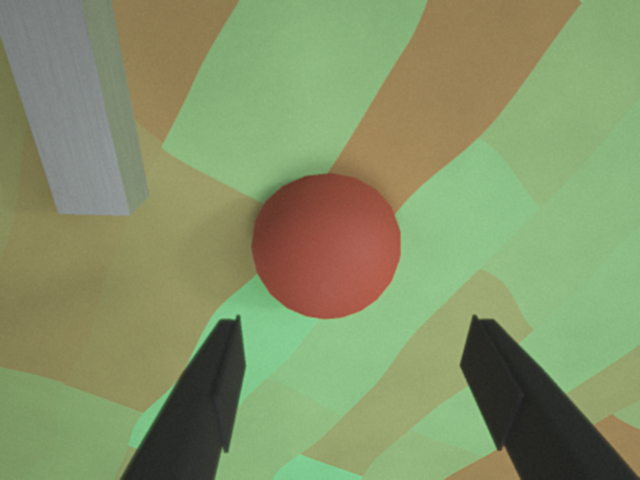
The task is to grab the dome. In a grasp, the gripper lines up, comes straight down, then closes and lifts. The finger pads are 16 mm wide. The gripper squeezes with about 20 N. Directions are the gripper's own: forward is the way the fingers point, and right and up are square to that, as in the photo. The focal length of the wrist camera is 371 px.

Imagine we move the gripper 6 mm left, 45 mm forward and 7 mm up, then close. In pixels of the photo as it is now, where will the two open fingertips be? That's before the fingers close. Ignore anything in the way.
[245, 229] and [403, 230]

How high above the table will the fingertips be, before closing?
20 mm

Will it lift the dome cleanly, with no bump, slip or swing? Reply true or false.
false
